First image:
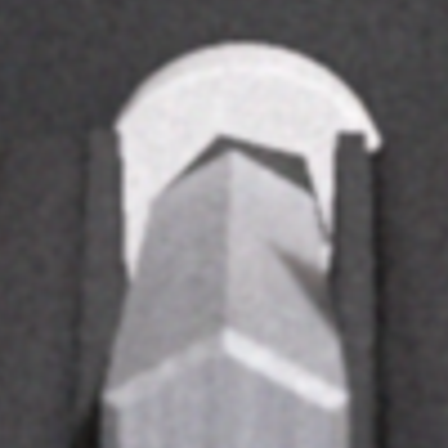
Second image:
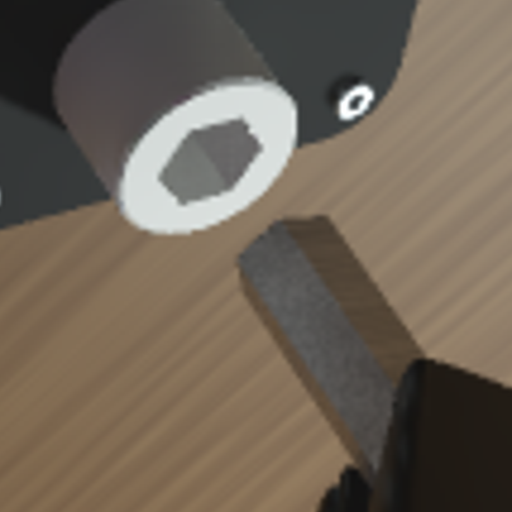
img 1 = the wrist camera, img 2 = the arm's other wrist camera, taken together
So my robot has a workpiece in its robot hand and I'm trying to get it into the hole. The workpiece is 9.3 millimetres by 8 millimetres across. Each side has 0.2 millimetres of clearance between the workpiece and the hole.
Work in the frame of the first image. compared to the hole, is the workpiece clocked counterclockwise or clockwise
clockwise
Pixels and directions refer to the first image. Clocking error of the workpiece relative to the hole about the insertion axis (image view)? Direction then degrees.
CW 16 deg
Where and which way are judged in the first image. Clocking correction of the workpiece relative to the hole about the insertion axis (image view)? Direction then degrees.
CCW 16 deg
